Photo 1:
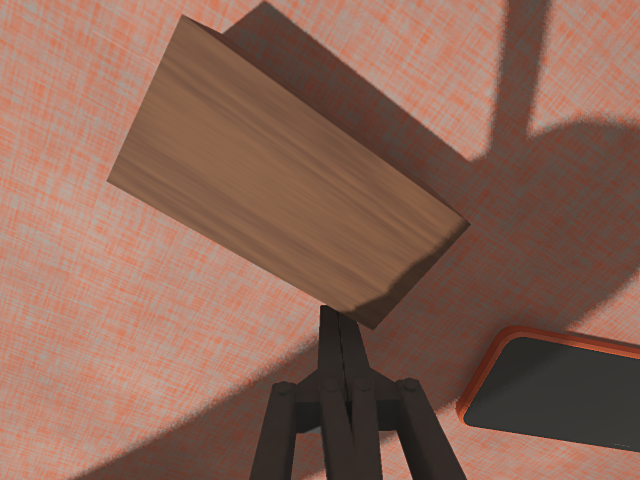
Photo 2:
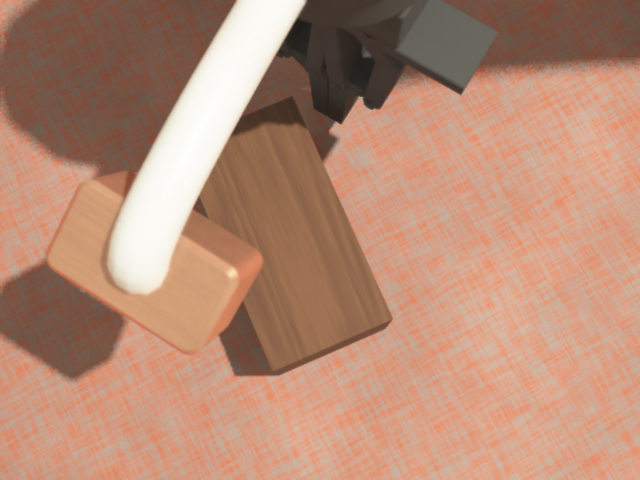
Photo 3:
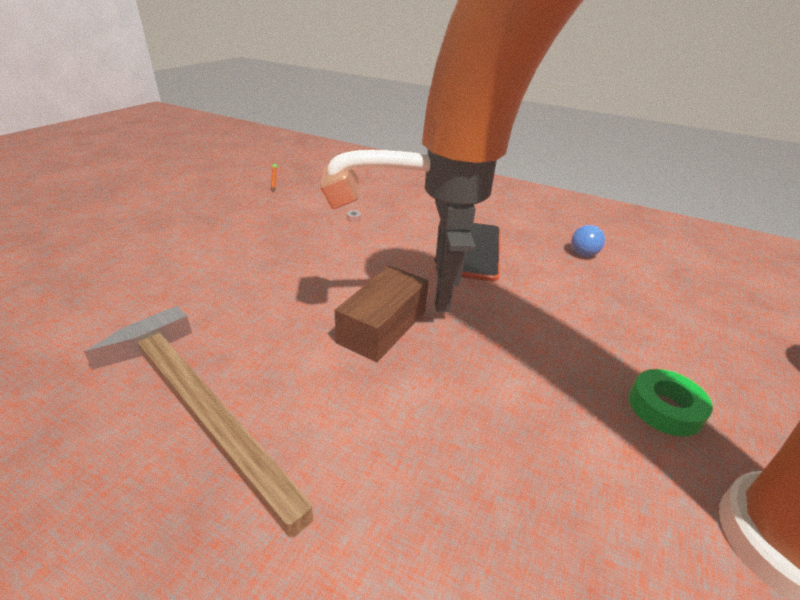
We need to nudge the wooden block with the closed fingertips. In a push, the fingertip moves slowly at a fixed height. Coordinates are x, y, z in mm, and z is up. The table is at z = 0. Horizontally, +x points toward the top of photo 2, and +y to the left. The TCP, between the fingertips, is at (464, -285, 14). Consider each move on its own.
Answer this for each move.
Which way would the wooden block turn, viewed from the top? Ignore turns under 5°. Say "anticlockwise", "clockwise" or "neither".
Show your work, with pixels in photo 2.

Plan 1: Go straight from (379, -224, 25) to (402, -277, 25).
Center of mass: (285, 240)
Path: (186, 292) to (317, 236)
Looking along the push, its line passes 5 mm right of the center of mass.
Pushing on the right turns it counterclockwise.
Answer: anticlockwise

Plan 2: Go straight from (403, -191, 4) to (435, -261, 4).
Center of mass: (285, 240)
Path: (119, 245) to (281, 173)
Looking along the push, its line passes 32 mm left of the center of mass.
Pushing on the left turns it clockwise.
Answer: clockwise

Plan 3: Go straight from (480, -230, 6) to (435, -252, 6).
Center of mass: (285, 240)
Path: (213, 76) to (261, 172)
Looking along the push, its line passes 4 mm left of the center of mass.
That leaves almost no lever to turn it.
Answer: neither

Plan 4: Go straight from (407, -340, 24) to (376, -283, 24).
Center of mass: (285, 240)
Path: (470, 224) to (332, 301)
Looking along the push, its line passes 32 mm left of the center of mass.
Pushing on the left turns it clockwise.
Answer: clockwise

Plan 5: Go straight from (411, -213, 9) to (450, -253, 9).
Center of mass: (285, 240)
Path: (168, 224) to (263, 138)
Looking along the push, its line passes 42 mm left of the center of mass.
Pushing on the left turns it clockwise.
Answer: clockwise

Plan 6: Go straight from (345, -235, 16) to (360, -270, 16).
Center of mass: (285, 240)
Path: (213, 379) to (300, 341)
Looking along the push, its line passes 41 mm right of the center of mass.
Pushing on the right turns it counterclockwise.
Answer: anticlockwise
